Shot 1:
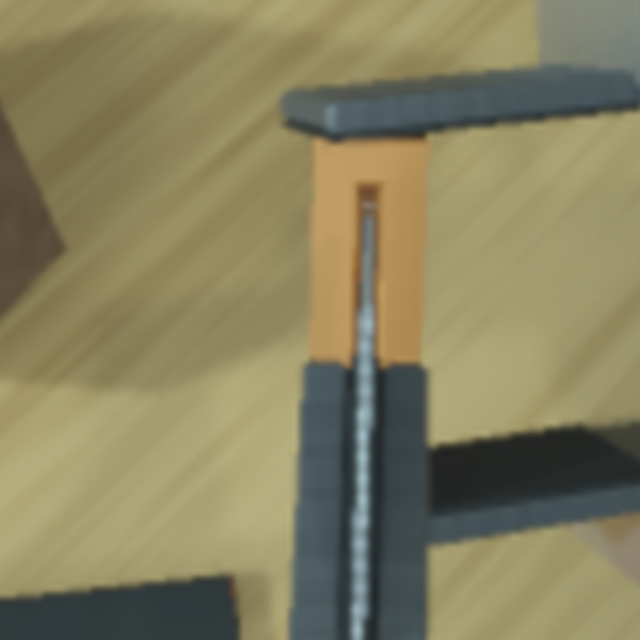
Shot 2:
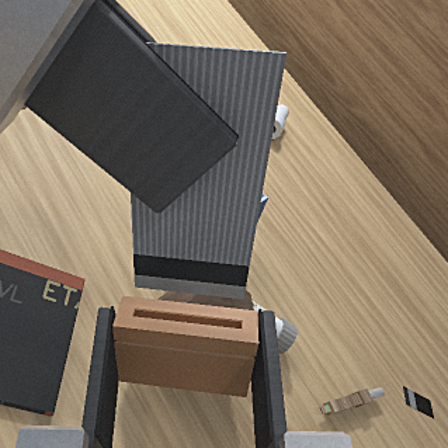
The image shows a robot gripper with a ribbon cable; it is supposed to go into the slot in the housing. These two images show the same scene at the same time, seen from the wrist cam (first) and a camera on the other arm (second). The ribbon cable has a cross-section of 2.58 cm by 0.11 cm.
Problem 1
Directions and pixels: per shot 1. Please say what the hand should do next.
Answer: It's lined up and straight, so guide it straight in.
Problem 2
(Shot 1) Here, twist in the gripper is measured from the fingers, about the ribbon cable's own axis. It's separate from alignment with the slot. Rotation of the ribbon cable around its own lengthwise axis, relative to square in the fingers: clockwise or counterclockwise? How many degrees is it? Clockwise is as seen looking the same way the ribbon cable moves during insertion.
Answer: 0 degrees
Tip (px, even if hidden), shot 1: (366, 345)
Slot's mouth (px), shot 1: (366, 326)
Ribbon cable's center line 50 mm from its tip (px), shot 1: (361, 508)
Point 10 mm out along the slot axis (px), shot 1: (366, 347)
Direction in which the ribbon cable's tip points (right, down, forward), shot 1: [0.01, -0.12, 0.99]
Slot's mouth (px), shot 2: (187, 318)
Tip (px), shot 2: (189, 291)
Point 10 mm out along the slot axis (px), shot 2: (189, 289)
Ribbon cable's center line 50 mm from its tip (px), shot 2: (202, 69)
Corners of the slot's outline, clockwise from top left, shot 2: (134, 308), (241, 321), (241, 328), (133, 315)
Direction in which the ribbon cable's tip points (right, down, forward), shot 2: [-0.03, 0.76, 0.65]
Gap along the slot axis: 9.2 mm
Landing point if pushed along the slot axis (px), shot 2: (187, 318)
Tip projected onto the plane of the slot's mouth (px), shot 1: (366, 326)
